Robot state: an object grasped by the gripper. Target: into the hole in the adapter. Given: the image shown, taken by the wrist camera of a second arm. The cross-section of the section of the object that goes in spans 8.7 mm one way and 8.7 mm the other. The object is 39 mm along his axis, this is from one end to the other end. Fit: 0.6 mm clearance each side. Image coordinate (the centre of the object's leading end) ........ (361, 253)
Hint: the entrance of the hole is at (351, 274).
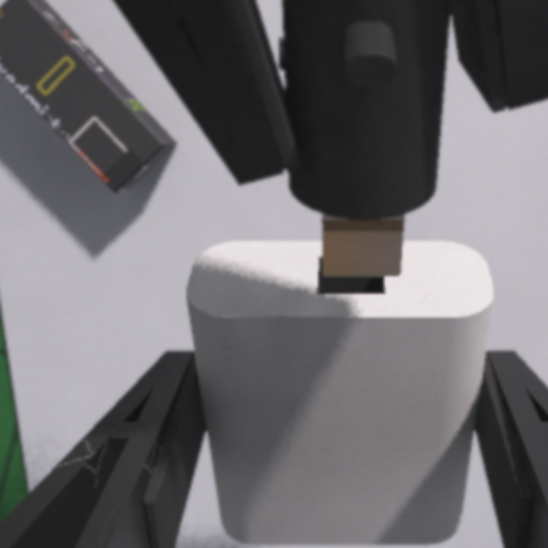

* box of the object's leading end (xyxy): [324, 233, 398, 276]
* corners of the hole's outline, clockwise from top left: (318, 255), (383, 255), (385, 294), (316, 294)
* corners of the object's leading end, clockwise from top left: (325, 233), (394, 233), (398, 276), (324, 276)
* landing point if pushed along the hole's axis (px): (359, 360)
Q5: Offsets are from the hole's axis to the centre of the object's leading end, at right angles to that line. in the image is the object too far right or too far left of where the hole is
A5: too far right
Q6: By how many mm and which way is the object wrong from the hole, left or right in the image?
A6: 1.3 mm right
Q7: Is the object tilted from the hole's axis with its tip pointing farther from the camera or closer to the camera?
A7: farther
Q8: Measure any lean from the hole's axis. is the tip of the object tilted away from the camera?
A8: yes
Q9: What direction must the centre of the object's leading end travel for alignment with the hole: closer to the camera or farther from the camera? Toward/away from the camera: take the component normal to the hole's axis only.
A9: farther
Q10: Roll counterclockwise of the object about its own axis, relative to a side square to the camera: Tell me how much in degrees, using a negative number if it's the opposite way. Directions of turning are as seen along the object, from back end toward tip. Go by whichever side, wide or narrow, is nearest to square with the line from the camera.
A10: 2
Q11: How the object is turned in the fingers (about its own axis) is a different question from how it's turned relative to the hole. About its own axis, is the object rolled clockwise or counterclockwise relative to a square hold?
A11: clockwise
